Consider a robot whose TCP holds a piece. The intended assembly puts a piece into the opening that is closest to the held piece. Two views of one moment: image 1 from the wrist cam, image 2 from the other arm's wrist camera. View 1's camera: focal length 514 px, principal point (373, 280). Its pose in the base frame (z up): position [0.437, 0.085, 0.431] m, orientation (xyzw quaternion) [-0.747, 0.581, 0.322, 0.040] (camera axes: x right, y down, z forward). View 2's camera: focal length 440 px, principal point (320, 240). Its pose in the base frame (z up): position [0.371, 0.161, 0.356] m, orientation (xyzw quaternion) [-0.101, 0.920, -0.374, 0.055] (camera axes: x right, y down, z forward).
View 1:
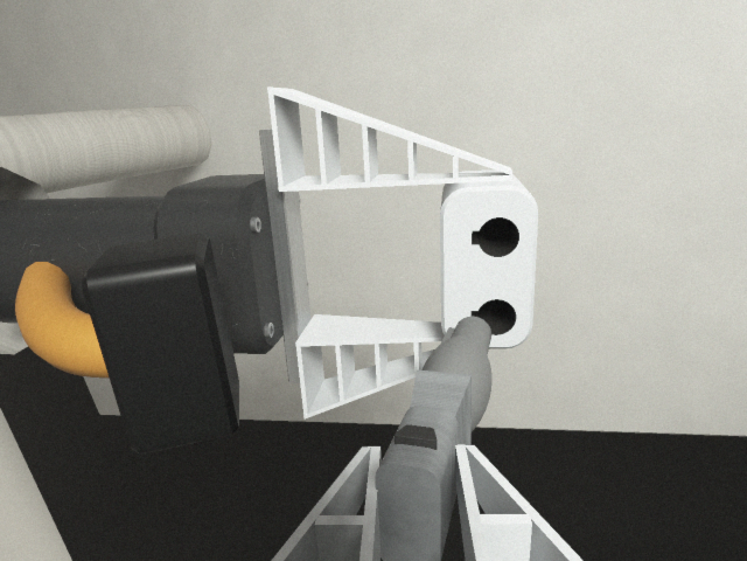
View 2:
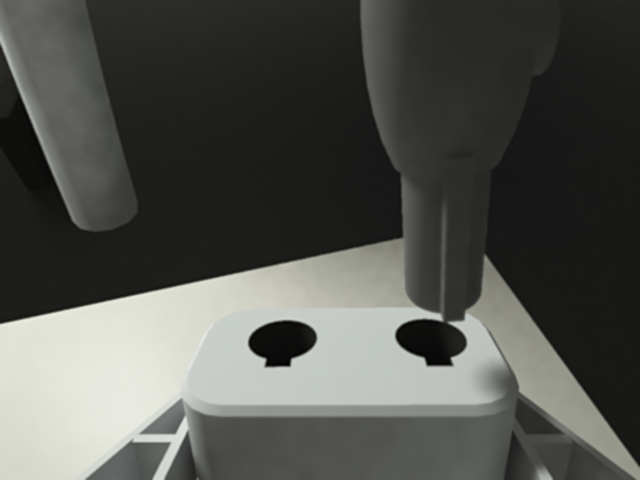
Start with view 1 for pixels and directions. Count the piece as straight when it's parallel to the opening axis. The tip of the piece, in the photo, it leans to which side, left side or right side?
right
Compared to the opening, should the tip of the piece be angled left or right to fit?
Left.
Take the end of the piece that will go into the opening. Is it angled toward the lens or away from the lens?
Away from the lens
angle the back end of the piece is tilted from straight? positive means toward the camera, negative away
+6.2°
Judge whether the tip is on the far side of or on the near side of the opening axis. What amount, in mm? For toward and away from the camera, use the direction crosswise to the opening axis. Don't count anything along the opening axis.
near side, 1.7 mm
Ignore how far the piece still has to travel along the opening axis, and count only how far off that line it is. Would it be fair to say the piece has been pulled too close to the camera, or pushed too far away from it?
pulled
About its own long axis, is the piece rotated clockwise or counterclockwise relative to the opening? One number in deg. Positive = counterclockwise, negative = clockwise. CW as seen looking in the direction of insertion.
0.0
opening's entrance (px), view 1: (496, 317)
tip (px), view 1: (473, 333)
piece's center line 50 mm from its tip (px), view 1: (442, 419)
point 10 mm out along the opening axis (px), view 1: (499, 331)
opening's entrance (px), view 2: (430, 337)
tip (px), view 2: (442, 291)
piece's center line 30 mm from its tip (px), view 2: (447, 68)
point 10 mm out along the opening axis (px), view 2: (434, 284)
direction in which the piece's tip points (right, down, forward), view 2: [0.12, 0.85, 0.50]
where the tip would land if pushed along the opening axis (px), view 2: (436, 365)
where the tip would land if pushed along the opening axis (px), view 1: (471, 315)
